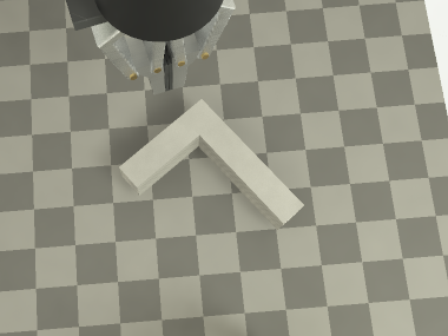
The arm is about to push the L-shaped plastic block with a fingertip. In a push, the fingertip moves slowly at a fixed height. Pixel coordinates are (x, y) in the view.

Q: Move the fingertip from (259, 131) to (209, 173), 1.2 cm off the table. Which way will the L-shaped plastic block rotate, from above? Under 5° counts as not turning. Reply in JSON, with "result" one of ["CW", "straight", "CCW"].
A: {"result": "CW"}
